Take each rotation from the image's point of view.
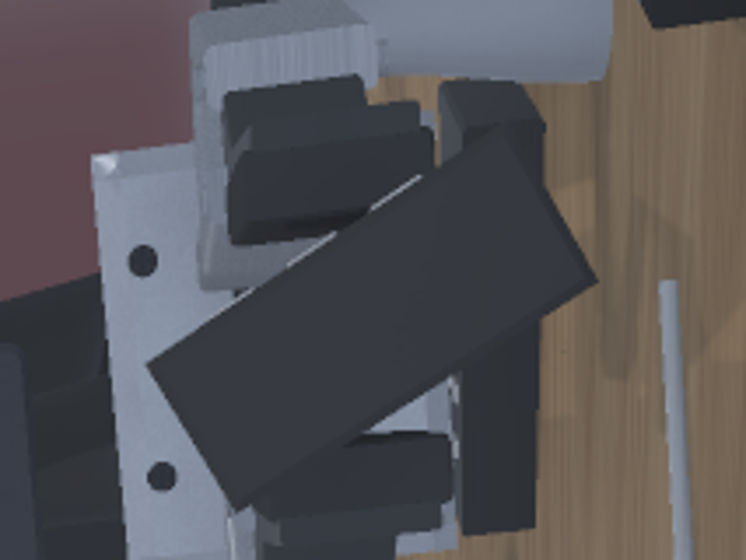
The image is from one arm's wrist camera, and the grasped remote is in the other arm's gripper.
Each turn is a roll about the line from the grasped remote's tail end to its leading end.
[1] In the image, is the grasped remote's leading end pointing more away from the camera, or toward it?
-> Toward

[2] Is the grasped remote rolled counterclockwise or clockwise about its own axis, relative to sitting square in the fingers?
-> Counterclockwise
